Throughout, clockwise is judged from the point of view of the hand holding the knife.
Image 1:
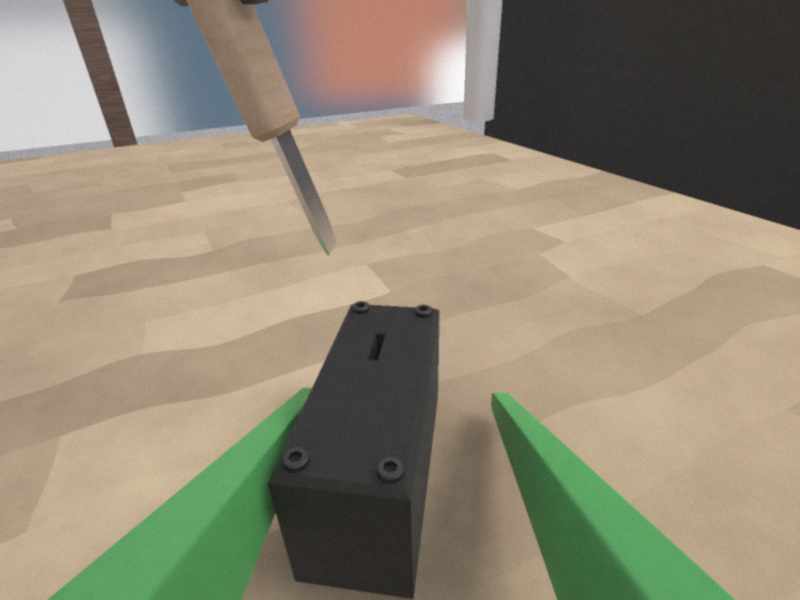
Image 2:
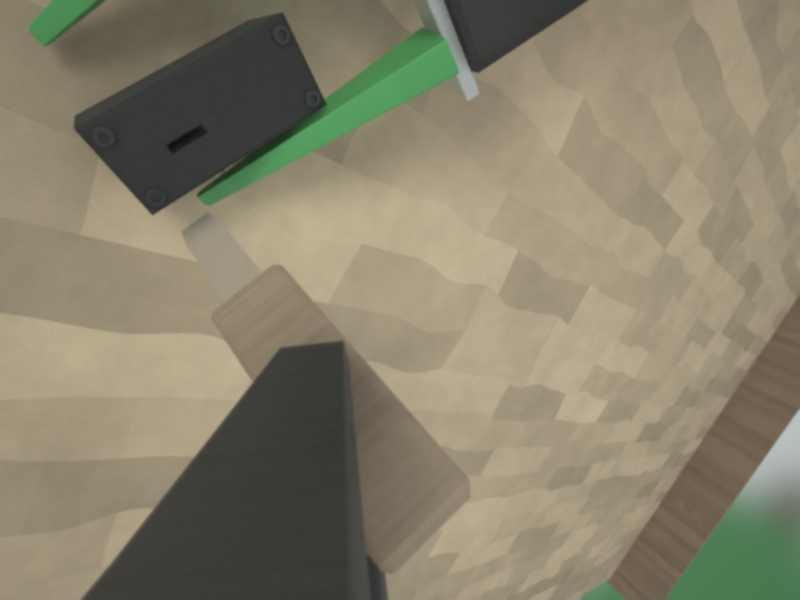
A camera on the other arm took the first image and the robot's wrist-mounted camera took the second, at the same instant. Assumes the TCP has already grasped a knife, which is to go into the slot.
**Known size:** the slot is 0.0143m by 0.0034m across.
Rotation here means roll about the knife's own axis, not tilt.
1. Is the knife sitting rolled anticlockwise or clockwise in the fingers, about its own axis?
anticlockwise
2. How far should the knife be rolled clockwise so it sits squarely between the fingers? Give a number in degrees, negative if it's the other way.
22
